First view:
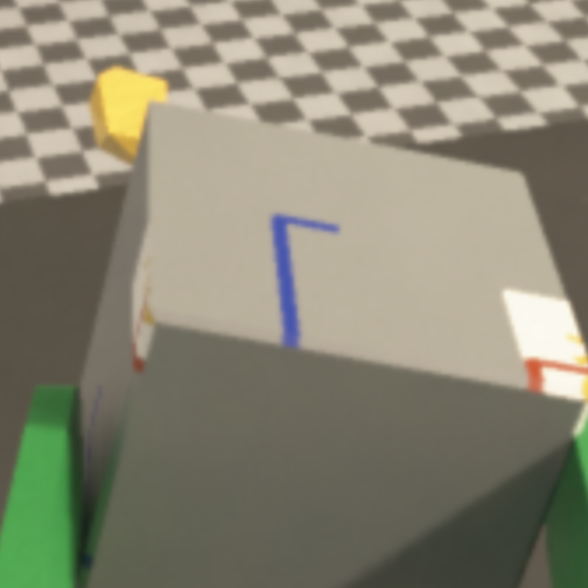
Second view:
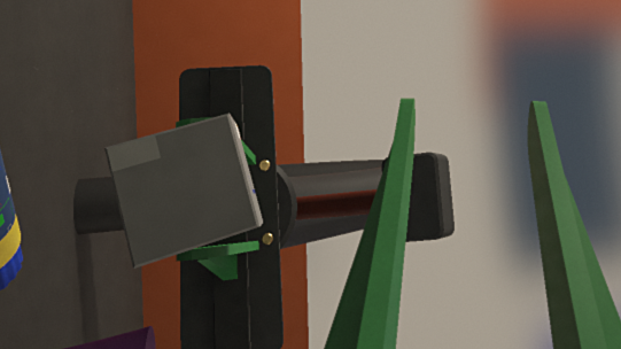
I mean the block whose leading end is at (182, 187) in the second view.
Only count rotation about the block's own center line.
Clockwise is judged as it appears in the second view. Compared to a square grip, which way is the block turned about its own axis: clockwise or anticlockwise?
anticlockwise
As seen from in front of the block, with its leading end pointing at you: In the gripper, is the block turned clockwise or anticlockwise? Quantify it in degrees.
anticlockwise, 12.5 deg
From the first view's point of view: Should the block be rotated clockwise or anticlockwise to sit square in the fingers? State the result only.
anticlockwise
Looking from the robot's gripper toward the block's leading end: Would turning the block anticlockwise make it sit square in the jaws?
yes
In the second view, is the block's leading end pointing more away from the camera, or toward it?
toward
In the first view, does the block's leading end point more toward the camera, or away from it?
away
